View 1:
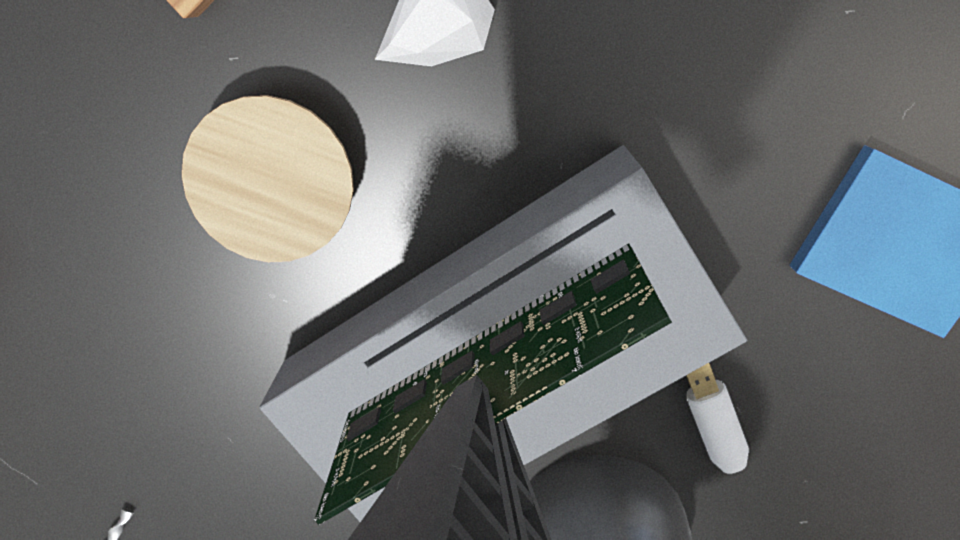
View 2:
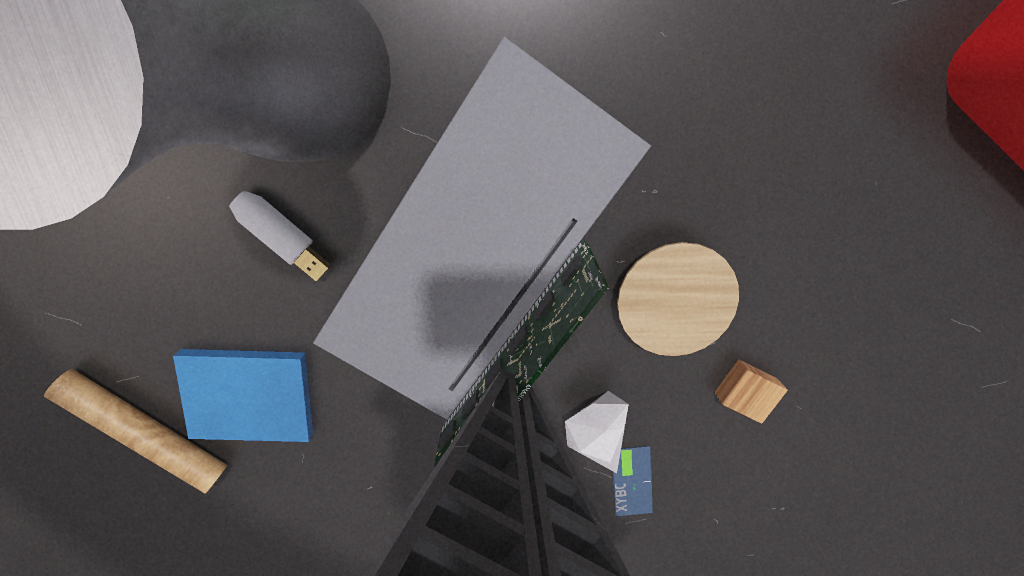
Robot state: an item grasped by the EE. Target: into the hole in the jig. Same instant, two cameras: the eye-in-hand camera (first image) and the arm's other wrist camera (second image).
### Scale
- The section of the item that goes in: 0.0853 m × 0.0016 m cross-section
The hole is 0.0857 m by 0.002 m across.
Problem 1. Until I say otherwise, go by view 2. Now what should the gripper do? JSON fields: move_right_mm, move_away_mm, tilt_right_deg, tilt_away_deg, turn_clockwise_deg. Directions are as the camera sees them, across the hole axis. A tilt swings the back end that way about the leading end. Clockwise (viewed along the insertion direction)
{"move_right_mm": -0.1, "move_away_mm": 0.1, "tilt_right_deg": 0, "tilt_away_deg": 0, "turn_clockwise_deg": 0}
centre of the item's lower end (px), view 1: [484, 333]
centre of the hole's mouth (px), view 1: [484, 291]
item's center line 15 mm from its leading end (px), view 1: [483, 361]
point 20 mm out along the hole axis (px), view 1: [484, 320]
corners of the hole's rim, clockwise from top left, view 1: [368, 360], [607, 212], [610, 217], [372, 365]
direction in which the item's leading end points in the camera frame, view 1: [0.01, -0.35, 0.93]
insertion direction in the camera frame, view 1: [0.01, -0.35, 0.94]
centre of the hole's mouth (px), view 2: [509, 309]
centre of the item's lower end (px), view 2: [509, 340]
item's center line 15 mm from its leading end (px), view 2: [510, 360]
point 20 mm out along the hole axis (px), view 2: [509, 331]
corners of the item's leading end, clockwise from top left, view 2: [579, 243], [583, 246], [448, 426], [444, 424]
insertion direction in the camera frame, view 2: [-0.01, -0.34, 0.94]
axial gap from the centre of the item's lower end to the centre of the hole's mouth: 0.0278 m
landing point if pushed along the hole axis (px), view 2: [509, 309]
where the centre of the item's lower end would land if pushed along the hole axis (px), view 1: [484, 291]
